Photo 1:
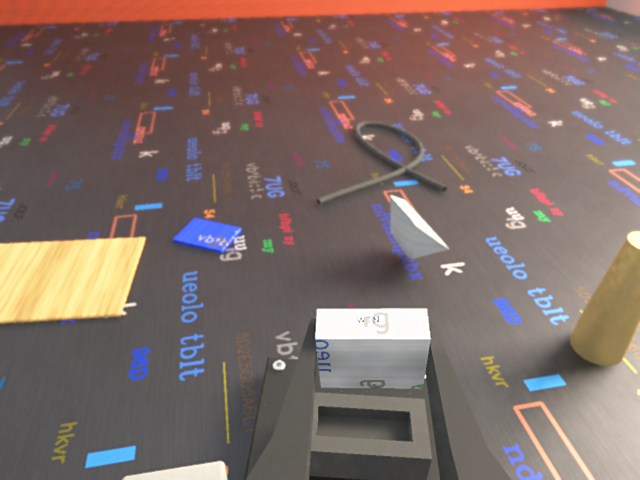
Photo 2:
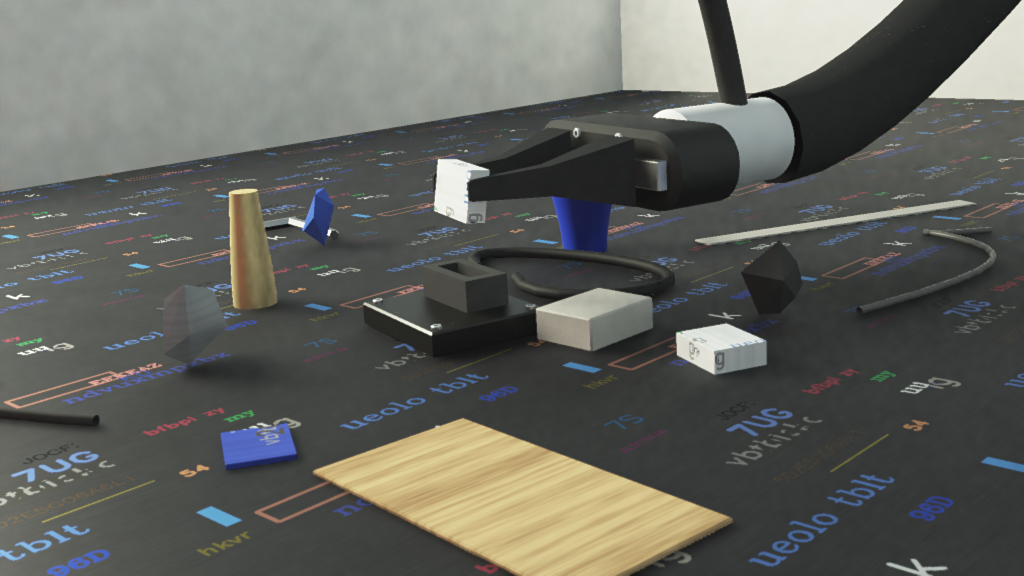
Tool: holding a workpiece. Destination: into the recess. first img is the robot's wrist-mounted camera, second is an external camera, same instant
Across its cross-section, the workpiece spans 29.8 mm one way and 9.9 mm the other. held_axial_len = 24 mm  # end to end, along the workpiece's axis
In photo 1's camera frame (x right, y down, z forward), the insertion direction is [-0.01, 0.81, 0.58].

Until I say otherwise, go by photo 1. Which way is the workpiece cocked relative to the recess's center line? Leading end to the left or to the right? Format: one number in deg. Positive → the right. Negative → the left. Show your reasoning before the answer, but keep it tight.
Leading end at (371, 373)
20 mm back along its center line: (371, 333)
If it were straight, that would be at (376, 326)
The difference has a component of 3.8 px to the left
At about 3.67 px/mm, that's 3.8 / 3.67 = 1.0 mm
Its upper end leans asin(1.0 / 20) = 3° that way, so its leading end points to the right
Answer: 3
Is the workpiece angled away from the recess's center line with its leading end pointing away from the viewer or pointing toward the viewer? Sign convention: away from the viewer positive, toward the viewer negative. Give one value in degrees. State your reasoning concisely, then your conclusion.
Leading end at (371, 373)
20 mm back along its center line: (371, 333)
If it were straight, that would be at (376, 326)
The difference has a component of 7.3 px toward the viewer
At about 2.64 px/mm, that's 7.3 / 2.64 = 2.8 mm
Its upper end leans asin(2.8 / 20) = 8° that way, so its leading end points away from the viewer
Answer: 8
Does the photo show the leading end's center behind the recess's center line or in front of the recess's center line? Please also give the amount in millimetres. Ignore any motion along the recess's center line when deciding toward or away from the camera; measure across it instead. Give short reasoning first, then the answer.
Photo 1: leading end at (371, 373), recess at (364, 423)
Photo 2: leading end at (459, 216), recess at (463, 269)
Let g be the gap along the axis, d the offset away from photo 1's camera, and s the offset to the right in photo 1
s ≈ 0.5 mm
In photo 1 it looks 14.3 mm out along the axis: 0.56 g + 0.83 d = 14.3
In photo 2 it looks 24.4 mm out along the axis: 0.97 g - 0.09 d + 0.21 s = 24.4
Solving: g = 25.1 mm, d = 0.3 mm
Answer: 0.3 mm behind
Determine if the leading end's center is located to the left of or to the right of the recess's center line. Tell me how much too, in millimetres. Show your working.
Leading end at (371, 373), recess at (364, 423)
Gap along the axis ≈ 25.0 mm
Pushed straight in, it lands at (365, 422)
Its miss has a component of 1.5 px to the right
Scale that way ≈ 3.06 px/mm
Offset = 1.5 / 3.06 = 0.5 mm
Answer: 0.5 mm right
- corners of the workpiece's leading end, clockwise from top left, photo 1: (322, 358), (419, 359), (422, 388), (321, 387)
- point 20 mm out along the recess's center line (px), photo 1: (368, 384)
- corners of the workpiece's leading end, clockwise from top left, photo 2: (434, 210), (452, 210), (484, 223), (466, 223)
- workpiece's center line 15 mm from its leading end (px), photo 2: (461, 184)
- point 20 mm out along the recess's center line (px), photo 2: (460, 227)
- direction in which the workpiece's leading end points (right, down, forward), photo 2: [-0.09, 0.97, 0.23]
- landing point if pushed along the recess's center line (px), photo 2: (462, 269)
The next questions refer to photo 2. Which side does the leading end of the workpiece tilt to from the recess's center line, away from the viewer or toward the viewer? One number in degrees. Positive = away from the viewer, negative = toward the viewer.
0
